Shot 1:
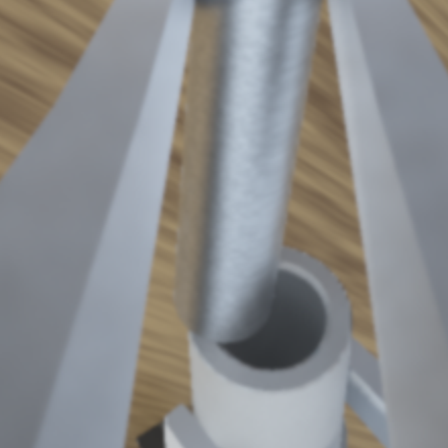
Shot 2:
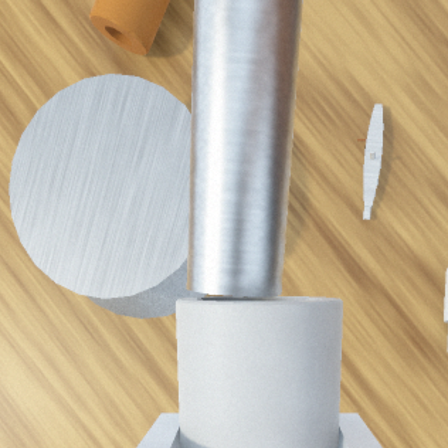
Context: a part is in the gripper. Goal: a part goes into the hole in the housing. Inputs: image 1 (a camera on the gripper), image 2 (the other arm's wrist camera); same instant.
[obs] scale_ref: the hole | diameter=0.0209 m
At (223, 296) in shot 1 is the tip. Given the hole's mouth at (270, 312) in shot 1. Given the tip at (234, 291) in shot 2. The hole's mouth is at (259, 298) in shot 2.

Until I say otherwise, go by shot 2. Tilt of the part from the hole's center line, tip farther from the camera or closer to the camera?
farther

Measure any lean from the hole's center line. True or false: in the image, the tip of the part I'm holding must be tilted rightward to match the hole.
True

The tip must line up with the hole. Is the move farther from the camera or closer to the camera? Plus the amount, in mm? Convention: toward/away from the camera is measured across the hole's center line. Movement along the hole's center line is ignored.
closer, 7.7 mm

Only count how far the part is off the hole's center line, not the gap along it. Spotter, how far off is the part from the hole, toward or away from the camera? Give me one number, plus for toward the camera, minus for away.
-7.7 mm
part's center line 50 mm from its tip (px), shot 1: (246, 95)
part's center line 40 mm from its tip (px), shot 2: (246, 56)
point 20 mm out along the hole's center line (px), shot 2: (259, 181)
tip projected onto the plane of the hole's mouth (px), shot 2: (234, 297)
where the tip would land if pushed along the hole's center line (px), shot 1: (223, 300)

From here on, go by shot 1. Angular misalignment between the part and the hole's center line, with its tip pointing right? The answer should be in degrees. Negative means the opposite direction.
-5

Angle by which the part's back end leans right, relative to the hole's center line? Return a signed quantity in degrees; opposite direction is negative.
5

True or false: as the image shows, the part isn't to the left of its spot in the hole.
False

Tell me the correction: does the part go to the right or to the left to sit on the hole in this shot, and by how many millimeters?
To the right, 8.7 millimeters
